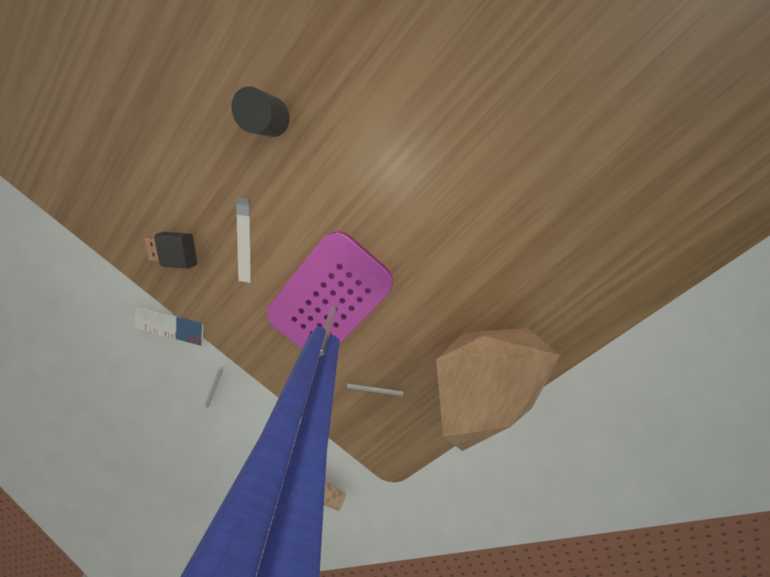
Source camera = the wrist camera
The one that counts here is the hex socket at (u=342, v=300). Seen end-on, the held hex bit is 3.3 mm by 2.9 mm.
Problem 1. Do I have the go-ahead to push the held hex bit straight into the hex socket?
No. Swing the held hex bit's rear end 7° left and 6° up in the image, pivoting on its leading end. Move the held hex bit 1 mm left and 5 mm down in the image. Then slide it straight in.
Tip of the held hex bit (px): [333, 308]
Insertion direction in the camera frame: [0.12, -0.34, 0.93]
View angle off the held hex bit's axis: 31°
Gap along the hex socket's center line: 24 mm
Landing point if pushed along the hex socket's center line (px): [343, 292]
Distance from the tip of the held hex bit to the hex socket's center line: 6 mm
